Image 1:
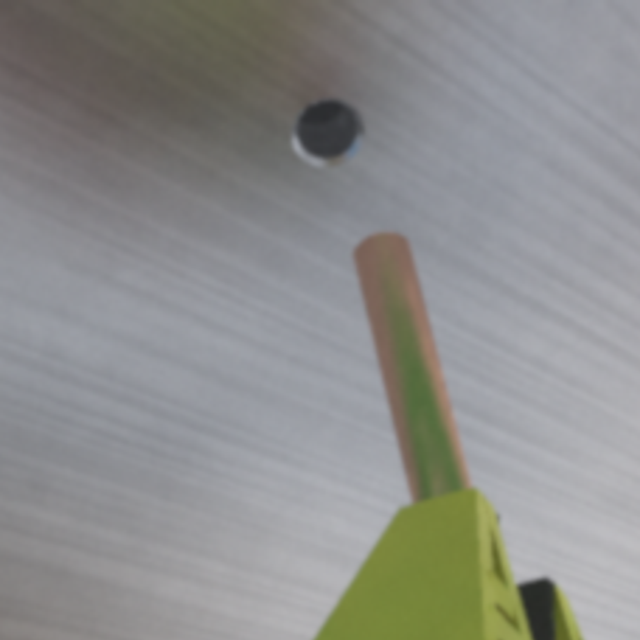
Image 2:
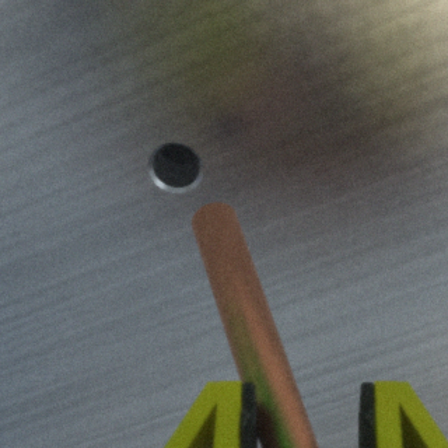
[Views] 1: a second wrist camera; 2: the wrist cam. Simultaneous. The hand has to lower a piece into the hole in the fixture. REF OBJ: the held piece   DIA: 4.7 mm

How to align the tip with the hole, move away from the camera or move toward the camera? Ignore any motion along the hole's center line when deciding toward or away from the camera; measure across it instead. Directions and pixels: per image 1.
toward
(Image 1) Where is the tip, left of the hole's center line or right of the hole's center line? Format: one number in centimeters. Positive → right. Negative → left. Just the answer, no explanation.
+0.10
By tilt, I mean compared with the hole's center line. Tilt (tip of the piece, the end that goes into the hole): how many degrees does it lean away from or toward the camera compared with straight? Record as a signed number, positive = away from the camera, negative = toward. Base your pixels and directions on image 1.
-17°
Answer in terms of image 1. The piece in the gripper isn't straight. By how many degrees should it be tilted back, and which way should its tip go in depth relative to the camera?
17°, tip away from the camera
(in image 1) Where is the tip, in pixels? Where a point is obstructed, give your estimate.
[380, 248]
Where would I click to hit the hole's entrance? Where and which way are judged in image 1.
[328, 133]
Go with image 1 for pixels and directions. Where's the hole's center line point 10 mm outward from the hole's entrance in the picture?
[353, 207]
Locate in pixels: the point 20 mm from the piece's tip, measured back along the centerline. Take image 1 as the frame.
[436, 473]
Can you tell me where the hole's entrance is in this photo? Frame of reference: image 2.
[175, 168]
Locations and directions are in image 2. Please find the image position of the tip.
[213, 219]
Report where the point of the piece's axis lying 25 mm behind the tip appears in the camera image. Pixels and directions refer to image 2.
[275, 404]
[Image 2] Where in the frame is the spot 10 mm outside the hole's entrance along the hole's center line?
[167, 219]
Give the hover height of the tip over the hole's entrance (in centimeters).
0.97 cm
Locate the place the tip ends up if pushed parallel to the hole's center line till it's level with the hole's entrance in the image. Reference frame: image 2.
[219, 169]
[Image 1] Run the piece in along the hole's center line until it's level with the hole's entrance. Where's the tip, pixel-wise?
[356, 176]
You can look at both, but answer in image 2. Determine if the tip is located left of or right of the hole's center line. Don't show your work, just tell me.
right
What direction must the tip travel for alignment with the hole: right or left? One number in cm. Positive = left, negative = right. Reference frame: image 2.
+0.45
